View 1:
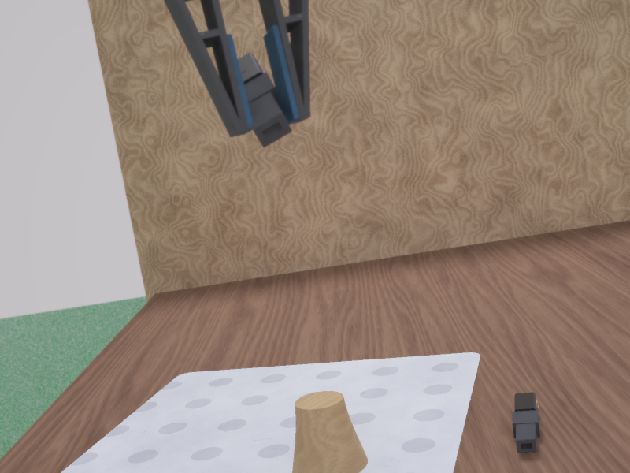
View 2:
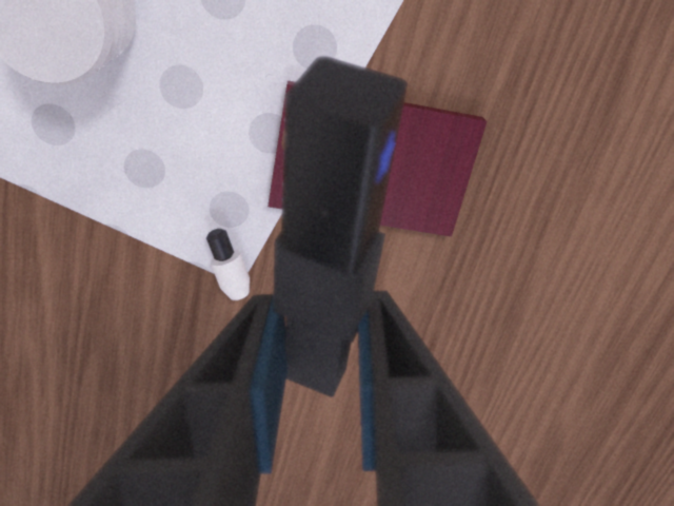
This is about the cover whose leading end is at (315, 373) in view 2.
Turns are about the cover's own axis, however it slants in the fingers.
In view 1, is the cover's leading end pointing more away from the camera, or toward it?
toward
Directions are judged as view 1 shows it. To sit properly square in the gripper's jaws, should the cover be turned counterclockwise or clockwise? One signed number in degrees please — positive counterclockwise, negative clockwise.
-22
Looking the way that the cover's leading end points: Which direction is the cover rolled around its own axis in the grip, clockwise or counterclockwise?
clockwise
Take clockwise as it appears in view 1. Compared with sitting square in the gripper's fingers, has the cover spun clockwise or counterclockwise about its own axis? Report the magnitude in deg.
counterclockwise, 22 deg
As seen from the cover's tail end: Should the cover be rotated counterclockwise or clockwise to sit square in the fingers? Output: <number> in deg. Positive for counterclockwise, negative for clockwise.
22
